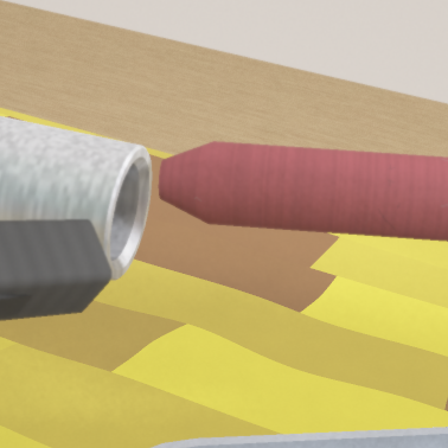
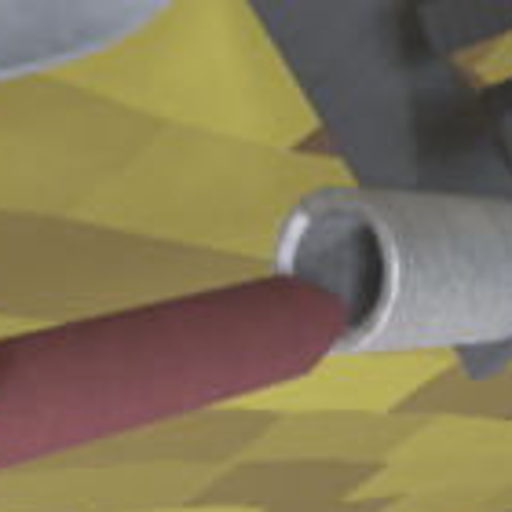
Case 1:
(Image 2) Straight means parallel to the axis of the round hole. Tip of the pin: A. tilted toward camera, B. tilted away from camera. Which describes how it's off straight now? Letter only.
A

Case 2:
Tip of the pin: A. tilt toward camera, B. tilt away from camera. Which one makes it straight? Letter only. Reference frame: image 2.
B

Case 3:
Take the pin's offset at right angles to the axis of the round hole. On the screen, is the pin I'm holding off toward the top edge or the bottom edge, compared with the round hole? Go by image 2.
bottom

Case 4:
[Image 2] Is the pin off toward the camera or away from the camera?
toward the camera

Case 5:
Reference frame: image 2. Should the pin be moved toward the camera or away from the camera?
away from the camera

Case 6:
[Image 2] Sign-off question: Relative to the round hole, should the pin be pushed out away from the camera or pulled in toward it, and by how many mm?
Out away from the camera, 3.7 mm

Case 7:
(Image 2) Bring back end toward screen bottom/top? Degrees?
Toward screen top, 9°

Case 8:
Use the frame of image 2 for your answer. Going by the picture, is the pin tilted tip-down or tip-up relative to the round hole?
tip-up
